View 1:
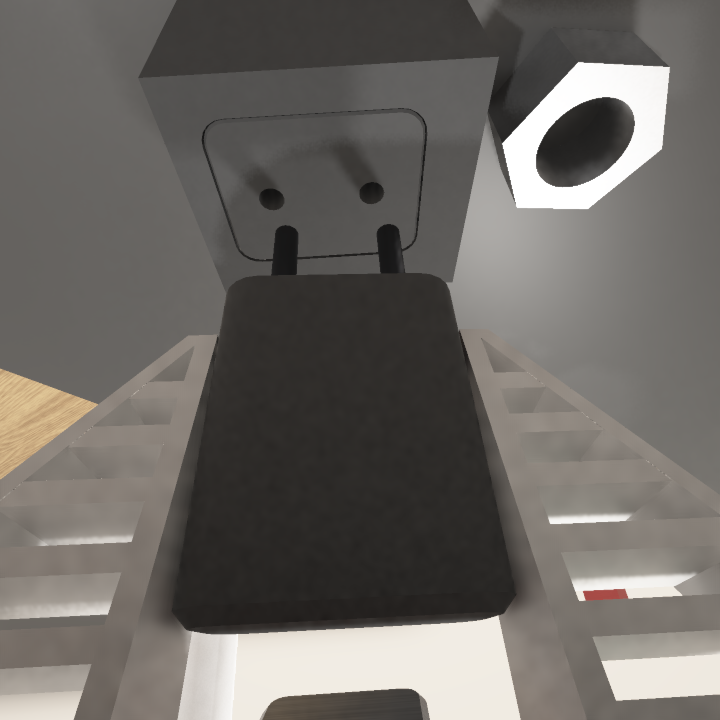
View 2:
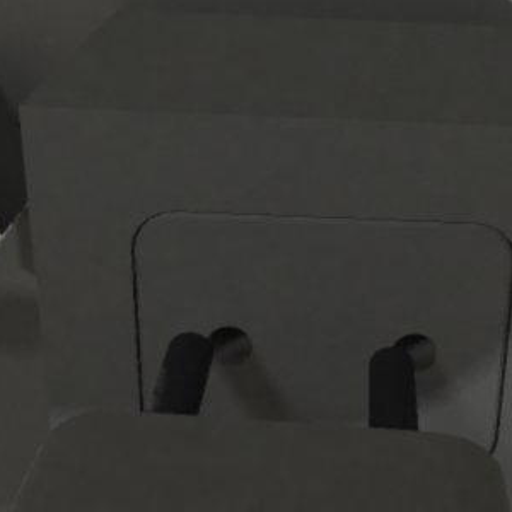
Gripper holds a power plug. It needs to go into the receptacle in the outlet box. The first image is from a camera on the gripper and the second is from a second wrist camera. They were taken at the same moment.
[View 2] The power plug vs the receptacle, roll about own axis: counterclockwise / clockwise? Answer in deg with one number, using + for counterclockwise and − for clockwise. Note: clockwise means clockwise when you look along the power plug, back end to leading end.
-2.9
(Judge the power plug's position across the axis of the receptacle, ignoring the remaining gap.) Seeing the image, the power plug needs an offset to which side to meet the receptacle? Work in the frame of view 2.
The right
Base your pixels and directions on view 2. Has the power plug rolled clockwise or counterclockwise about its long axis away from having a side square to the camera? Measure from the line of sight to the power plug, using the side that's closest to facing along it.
counterclockwise
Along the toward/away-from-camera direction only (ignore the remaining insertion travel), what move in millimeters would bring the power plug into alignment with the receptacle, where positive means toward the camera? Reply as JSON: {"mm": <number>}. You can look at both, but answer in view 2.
{"mm": -3.4}
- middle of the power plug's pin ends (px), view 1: (337, 232)
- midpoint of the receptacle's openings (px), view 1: (321, 196)
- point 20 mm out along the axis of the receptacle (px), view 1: (323, 271)
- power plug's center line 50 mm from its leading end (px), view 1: (344, 497)
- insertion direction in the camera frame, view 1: [-0.06, -0.82, 0.56]
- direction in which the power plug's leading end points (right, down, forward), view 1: [-0.05, -0.82, 0.56]
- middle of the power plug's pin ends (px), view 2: (291, 355)
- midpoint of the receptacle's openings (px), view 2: (322, 349)
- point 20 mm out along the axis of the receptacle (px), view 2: (307, 494)
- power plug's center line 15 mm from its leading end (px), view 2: (277, 468)
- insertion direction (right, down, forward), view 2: [0.00, -0.35, 0.94]
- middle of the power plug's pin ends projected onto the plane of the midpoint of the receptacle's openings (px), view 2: (297, 318)
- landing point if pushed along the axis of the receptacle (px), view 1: (336, 211)
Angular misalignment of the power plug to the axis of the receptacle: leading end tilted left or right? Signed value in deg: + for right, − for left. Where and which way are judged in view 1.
0.9
